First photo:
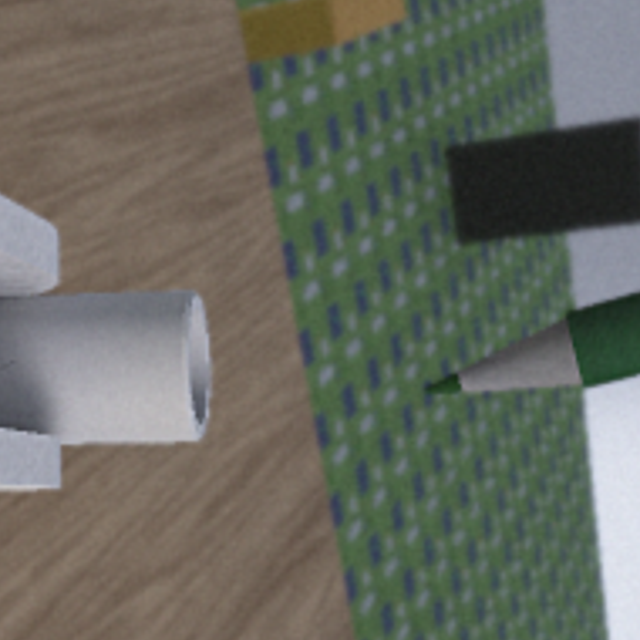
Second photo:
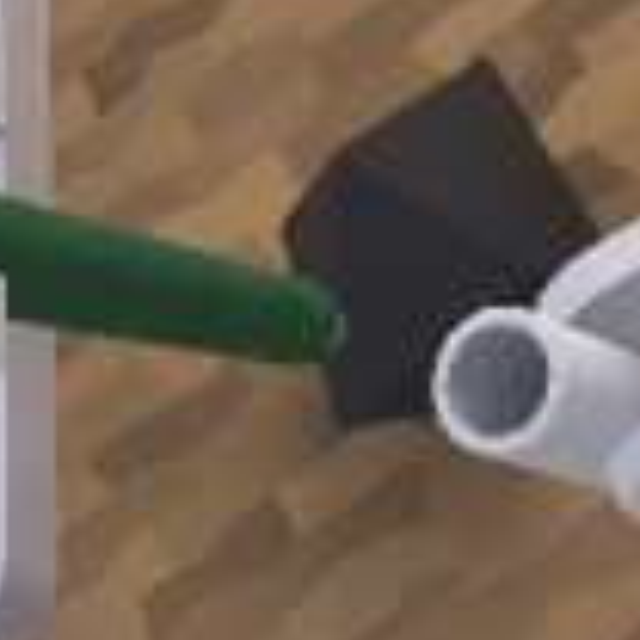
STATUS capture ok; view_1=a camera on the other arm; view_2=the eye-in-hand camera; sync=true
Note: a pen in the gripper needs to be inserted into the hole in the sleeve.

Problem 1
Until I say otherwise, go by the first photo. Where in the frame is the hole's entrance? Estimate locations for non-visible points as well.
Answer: (199, 366)

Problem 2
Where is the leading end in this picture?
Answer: (424, 391)

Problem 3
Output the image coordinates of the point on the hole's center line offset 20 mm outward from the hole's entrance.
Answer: (415, 360)

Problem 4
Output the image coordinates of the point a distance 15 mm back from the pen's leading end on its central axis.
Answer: (587, 347)

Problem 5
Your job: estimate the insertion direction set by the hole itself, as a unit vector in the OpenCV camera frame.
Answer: [-0.99, 0.01, 0.16]

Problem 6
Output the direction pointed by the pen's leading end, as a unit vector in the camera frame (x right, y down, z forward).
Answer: [-0.92, 0.23, 0.32]

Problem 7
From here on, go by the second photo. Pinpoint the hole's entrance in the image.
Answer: (497, 380)

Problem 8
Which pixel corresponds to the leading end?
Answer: (345, 333)

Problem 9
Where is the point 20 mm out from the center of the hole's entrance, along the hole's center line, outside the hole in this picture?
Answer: (388, 342)

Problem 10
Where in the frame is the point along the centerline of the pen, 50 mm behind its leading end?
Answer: (128, 285)

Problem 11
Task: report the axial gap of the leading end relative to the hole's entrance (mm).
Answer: 20.8 mm

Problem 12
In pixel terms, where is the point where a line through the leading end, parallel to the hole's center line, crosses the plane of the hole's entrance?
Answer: (460, 372)

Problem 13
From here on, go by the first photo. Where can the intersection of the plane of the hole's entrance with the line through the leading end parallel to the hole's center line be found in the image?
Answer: (204, 396)

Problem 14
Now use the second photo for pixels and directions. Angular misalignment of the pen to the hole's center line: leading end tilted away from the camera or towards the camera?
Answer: away

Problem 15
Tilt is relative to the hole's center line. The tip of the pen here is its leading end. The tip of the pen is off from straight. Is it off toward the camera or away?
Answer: away

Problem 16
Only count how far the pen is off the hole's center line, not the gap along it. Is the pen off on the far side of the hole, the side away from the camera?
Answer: Yes

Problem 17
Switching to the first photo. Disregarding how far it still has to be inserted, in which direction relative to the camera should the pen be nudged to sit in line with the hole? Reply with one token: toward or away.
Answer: toward

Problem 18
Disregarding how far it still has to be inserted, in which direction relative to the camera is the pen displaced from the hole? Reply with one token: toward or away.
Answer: away
